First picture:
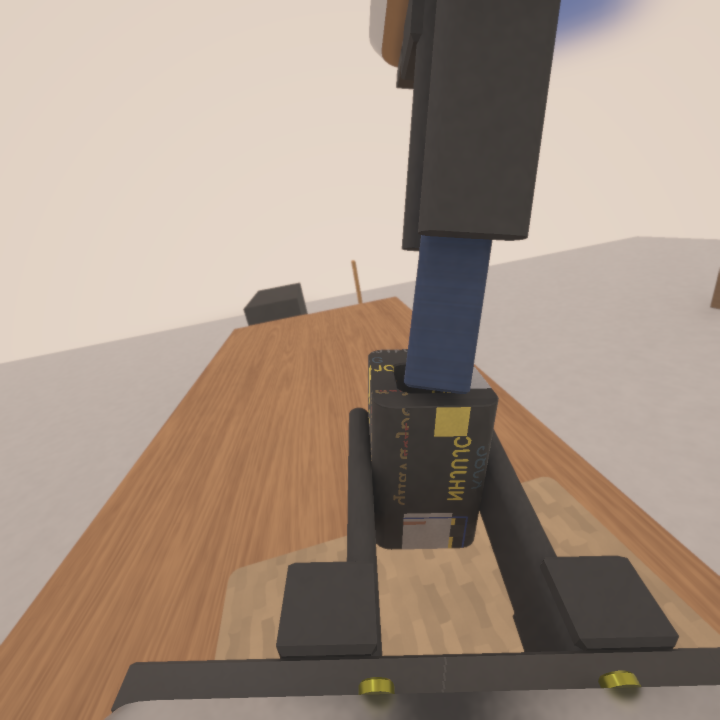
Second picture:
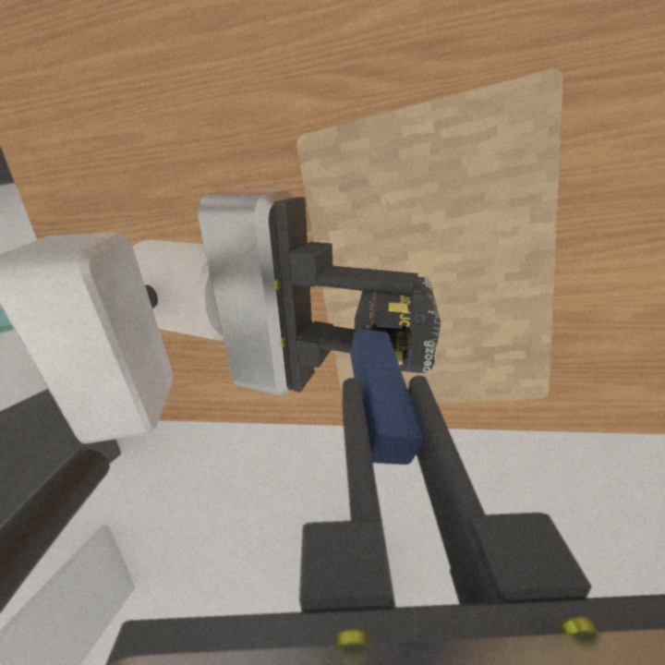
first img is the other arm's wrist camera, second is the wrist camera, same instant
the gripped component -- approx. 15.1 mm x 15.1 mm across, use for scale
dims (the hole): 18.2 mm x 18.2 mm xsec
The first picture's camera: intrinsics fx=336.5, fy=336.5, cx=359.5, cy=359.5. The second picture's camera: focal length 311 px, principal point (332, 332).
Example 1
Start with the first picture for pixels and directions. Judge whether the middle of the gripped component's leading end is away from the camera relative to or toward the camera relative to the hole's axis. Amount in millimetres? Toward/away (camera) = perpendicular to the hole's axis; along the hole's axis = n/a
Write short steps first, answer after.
The first picture: tip at (435, 384), hole at (428, 376)
The second picture: tip at (368, 343), hole at (388, 343)
Let g be the gap along the axis, d the offset away from the first picture's camera, and s the offset to the right in the first picture
s ≈ 2.0 mm
In the first picture it looks -1.8 mm out along the axis: 0.9 g + 0.43 d - 0.01 s = -1.8
In the second picture it looks -8.9 mm across the axis (right is positive): 0.97 d - 0.26 s = -8.9
Solving: g = 2.1 mm, d = -8.6 mm
Final answer: Toward, 8.6 mm
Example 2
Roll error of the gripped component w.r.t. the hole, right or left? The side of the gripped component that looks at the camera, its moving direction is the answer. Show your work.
Across its tip, its midline runs from (407, 380) to (463, 388)
Matched to the hole, that would run from (408, 381) to (462, 386)
So it's rolled about 12° left
Final answer: Left
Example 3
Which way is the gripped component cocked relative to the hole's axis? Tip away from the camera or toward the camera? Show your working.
If it were straight, the gripped component would be seen about 63° from end-on
It's seen about 78° from end-on
Its rear end leans 78 - 63 = 15° away from the camera, so its tip points toward the camera
Final answer: Toward
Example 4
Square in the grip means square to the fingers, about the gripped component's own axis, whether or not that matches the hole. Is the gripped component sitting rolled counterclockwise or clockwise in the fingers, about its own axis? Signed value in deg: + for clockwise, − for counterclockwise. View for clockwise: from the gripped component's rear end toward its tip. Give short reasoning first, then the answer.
Across its tip, its midline runs from (407, 380) to (463, 388)
Square in the fingers, that would run from (408, 381) to (462, 386)
So it's rolled about 12° clockwise
Final answer: 12
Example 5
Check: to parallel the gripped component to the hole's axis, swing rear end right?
No
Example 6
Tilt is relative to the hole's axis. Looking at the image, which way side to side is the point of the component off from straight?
Left
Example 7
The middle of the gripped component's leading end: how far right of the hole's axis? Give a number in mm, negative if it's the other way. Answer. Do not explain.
2.0
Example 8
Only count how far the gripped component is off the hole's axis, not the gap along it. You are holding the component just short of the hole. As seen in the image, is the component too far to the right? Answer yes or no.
Yes
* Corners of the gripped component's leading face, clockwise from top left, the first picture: (409, 375), (460, 382), (467, 394), (406, 386)
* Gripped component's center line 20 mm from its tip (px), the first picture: (446, 302)
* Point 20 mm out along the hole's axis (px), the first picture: (433, 304)
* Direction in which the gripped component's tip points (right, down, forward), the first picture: [-0.09, 0.98, 0.16]
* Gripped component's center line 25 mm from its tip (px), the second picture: (378, 382)
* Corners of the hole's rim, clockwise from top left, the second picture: (369, 323), (411, 326), (407, 361), (367, 358)
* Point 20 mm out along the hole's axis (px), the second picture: (387, 368)
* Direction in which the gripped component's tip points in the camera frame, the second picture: [-0.06, -0.57, 0.82]
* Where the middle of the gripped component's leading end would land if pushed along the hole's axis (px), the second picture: (369, 341)
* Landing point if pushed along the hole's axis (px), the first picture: (434, 391)
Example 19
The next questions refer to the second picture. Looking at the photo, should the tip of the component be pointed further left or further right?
It should be pointed further right.
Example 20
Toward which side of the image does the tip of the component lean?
Left
